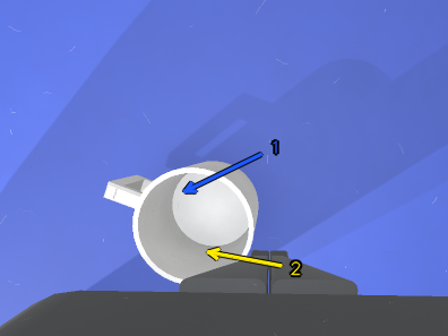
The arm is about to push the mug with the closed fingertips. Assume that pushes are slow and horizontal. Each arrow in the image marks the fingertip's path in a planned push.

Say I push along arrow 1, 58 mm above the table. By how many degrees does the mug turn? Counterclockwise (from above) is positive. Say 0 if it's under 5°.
31
